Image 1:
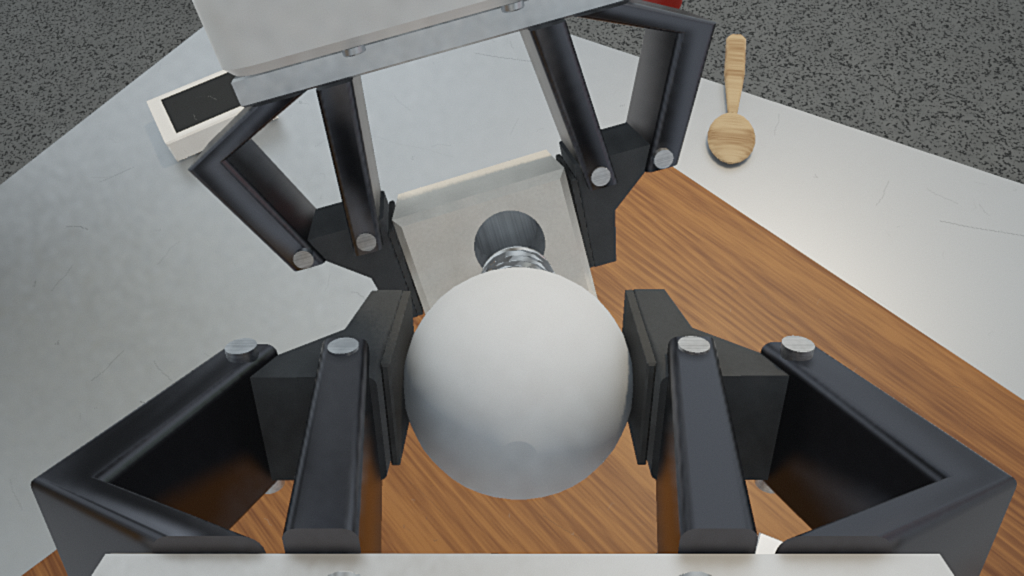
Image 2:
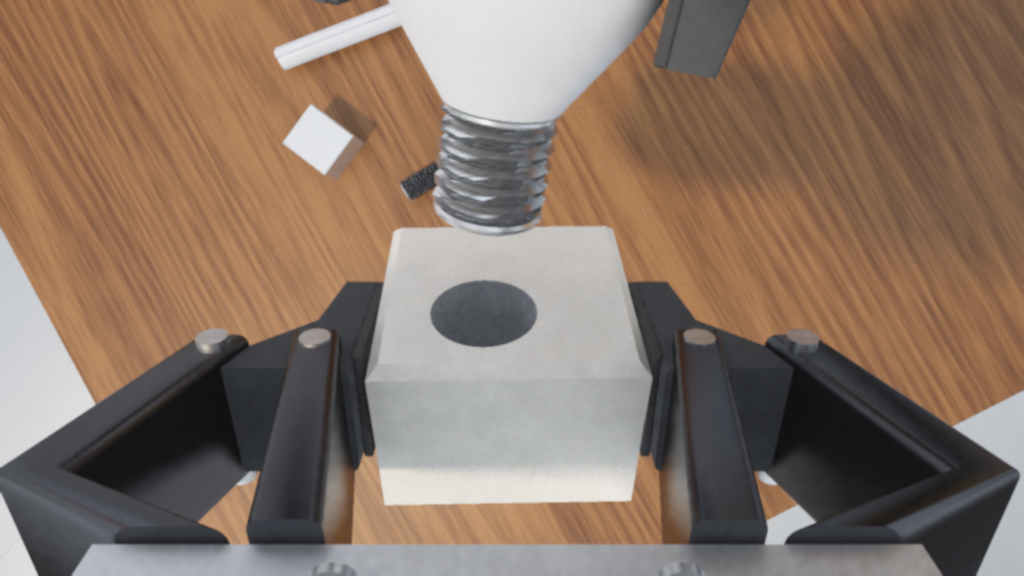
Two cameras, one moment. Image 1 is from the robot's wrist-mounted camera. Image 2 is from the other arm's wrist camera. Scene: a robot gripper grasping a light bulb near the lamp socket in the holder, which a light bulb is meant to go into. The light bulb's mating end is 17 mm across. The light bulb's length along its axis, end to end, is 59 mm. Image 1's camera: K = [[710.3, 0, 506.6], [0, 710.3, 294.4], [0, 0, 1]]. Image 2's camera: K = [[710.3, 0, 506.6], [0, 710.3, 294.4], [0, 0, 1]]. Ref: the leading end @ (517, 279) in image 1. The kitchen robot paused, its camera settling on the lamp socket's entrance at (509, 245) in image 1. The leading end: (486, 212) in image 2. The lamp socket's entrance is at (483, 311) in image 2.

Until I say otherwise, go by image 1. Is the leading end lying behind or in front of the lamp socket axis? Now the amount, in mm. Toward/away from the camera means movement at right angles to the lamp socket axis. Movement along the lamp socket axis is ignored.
2.9 mm behind
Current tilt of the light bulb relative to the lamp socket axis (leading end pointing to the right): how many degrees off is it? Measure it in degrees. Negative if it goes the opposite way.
+8
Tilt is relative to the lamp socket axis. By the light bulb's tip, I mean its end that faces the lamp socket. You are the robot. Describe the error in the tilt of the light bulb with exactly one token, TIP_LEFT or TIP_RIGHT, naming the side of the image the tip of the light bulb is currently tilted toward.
TIP_RIGHT
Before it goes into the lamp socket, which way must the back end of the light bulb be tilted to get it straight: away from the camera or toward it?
The back end must be tilted 5° toward the camera.
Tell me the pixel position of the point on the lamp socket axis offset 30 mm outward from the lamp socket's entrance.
(524, 286)
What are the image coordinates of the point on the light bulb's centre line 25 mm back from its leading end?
(517, 338)
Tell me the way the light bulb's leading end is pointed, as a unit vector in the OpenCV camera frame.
[0.01, -0.46, 0.89]
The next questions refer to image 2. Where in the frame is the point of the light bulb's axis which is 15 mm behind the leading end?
(499, 115)
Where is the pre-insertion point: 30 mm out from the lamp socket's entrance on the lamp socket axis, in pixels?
(480, 140)
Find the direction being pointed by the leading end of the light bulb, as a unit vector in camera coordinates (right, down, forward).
[-0.14, 0.84, 0.52]
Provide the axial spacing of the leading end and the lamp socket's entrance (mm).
16.9
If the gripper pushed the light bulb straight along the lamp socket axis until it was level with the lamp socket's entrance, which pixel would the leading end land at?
(488, 300)
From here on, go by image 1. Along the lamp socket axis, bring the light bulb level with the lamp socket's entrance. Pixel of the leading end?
(510, 257)
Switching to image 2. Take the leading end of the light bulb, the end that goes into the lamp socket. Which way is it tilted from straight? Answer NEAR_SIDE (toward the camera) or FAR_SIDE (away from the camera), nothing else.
NEAR_SIDE
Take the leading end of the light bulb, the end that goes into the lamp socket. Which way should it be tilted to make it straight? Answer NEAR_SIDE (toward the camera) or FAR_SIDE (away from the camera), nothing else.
FAR_SIDE
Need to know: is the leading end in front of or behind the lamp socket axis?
Behind
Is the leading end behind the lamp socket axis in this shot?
Yes
